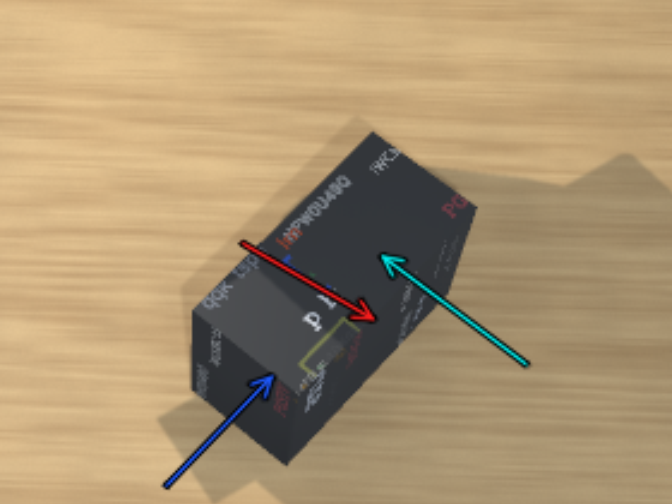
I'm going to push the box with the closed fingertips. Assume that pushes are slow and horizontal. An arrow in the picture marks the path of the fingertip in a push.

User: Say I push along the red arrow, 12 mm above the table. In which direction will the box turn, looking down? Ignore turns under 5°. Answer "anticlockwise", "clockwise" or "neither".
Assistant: clockwise
